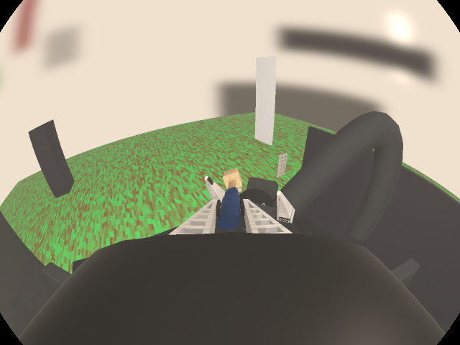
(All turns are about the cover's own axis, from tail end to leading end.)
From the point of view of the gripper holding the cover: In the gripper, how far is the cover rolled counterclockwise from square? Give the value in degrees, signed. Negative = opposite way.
+20
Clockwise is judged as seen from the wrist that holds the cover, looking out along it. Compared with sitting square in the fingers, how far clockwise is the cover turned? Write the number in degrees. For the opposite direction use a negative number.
-20
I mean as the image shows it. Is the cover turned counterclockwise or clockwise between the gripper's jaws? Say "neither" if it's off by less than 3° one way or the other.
Counterclockwise
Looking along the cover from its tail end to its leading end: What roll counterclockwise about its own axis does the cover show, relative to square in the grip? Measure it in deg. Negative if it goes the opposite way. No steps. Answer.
+20
